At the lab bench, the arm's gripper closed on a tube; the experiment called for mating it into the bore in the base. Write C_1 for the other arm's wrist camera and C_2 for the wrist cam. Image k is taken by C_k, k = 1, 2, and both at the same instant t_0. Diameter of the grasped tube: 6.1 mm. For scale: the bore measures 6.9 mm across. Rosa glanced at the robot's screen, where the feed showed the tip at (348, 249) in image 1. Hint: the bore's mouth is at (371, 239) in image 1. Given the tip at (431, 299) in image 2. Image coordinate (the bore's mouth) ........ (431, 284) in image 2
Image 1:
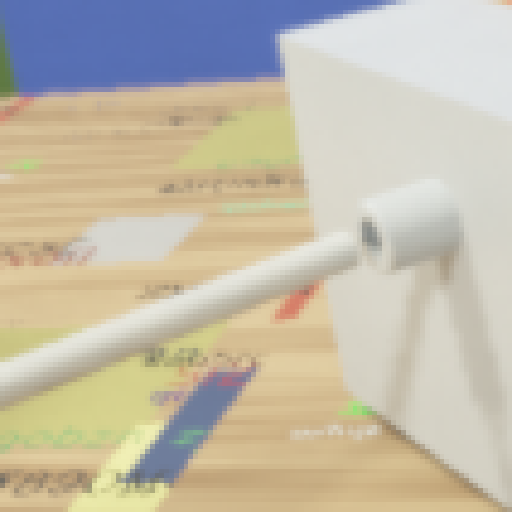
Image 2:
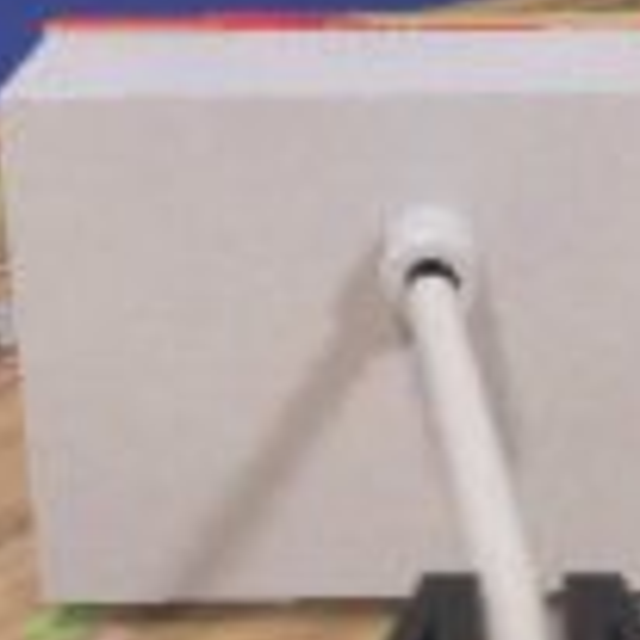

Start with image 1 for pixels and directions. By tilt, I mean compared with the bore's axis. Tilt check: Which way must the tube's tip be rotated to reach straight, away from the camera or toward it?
The tip must be rotated 4.7° toward the camera.
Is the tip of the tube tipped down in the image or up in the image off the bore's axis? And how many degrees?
up, 2.5 deg
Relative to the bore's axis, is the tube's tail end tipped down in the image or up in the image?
down
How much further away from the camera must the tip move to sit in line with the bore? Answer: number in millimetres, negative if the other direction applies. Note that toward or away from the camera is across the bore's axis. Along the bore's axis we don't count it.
-0.1
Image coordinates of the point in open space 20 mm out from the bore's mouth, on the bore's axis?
(254, 278)
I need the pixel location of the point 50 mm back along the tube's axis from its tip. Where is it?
(47, 368)
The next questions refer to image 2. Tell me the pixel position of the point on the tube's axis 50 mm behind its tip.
(480, 490)
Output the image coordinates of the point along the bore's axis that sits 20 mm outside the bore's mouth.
(431, 346)
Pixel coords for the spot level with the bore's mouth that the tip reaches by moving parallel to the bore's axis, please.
(431, 286)
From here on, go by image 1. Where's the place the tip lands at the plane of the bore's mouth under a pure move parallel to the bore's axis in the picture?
(372, 241)
